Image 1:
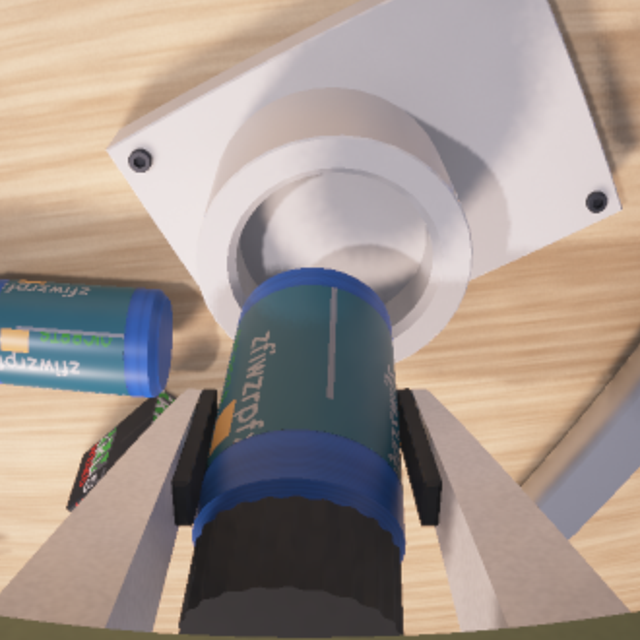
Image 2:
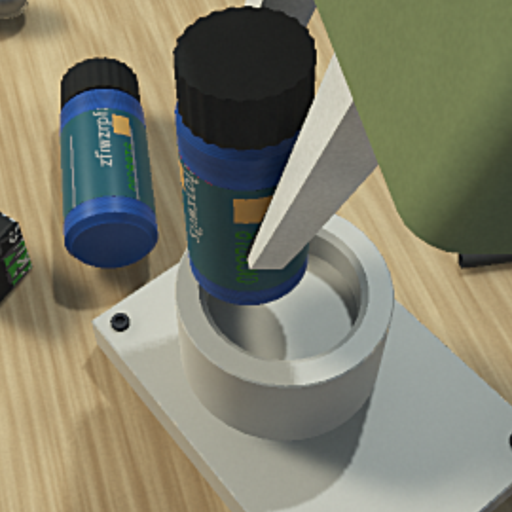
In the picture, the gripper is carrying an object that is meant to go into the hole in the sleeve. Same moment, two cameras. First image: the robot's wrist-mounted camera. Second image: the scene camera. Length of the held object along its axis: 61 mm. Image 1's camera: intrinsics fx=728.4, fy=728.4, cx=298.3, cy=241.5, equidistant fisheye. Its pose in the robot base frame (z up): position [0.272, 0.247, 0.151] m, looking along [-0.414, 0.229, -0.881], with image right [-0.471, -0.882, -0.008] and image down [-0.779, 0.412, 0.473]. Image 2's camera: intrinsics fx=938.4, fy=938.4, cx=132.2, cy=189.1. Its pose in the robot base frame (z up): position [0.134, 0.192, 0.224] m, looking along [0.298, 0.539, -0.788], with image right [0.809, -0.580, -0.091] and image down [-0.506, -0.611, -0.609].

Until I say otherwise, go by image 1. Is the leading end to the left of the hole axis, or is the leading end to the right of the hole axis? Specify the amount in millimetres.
Left, 3.9 mm
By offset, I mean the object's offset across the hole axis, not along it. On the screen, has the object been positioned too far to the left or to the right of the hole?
It has been positioned too far to the left.
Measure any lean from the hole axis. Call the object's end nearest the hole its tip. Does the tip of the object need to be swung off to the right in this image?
No.
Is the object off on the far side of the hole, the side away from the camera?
Yes
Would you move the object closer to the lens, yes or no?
Yes
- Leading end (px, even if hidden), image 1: (315, 326)
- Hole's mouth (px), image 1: (335, 268)
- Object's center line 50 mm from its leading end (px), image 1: (296, 568)
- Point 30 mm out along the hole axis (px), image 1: (342, 377)
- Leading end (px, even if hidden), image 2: (248, 261)
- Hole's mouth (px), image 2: (282, 287)
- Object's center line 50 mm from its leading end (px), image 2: (245, 97)
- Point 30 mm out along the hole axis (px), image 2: (288, 207)
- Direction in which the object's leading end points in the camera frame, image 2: [0.11, 0.65, 0.75]
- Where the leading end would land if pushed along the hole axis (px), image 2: (248, 279)
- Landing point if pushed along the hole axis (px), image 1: (314, 302)
